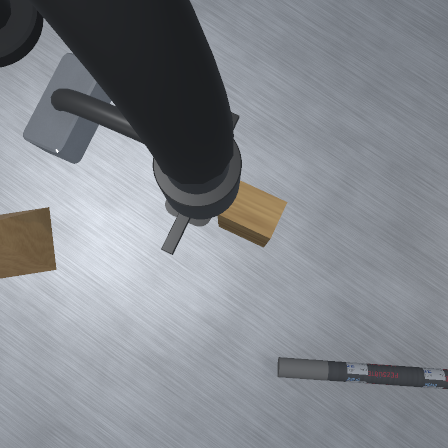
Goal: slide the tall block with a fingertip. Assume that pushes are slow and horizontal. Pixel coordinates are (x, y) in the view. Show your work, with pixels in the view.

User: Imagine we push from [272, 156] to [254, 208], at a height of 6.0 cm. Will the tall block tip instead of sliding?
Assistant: Center of mass: [250, 215]
The push is 6.0 cm up, and the edge of the base is 1.5 cm past the center of mass.
Tipping takes table friction over about 0.2, and most tables have more.
Answer: Yes.
